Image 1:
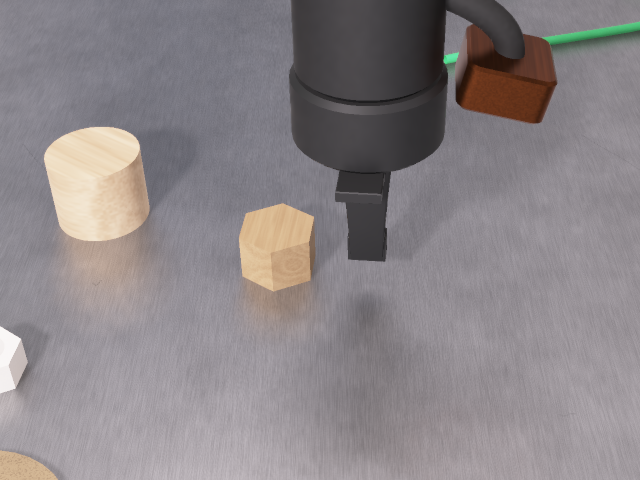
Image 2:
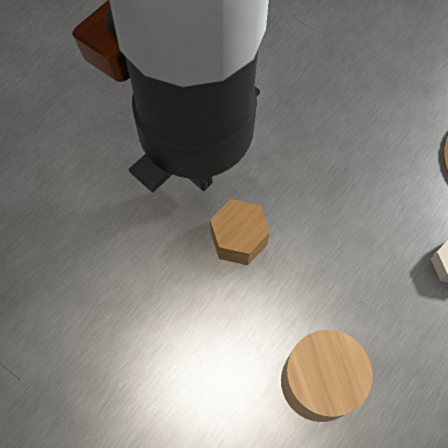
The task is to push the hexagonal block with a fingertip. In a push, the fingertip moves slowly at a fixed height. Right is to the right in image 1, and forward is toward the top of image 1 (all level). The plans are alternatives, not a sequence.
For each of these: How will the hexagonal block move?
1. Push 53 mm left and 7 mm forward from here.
It slides, and turns clockwise by about 30° (seen from above).
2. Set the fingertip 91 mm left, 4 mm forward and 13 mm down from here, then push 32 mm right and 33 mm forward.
It slides, and turns clockwise by about 30° (seen from above).
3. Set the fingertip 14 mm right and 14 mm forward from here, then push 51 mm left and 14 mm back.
It slides, and turns clockwise by about 25° (seen from above).
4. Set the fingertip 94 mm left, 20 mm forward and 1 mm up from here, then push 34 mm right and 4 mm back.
It slides along with almost no turn.
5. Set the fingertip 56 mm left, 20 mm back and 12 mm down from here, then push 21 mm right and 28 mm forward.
It slides, and turns counterclockwise by about 40° (seen from above).
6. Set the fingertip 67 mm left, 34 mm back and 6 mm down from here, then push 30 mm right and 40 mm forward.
It slides, and turns counterclockwise by about 35° (seen from above).
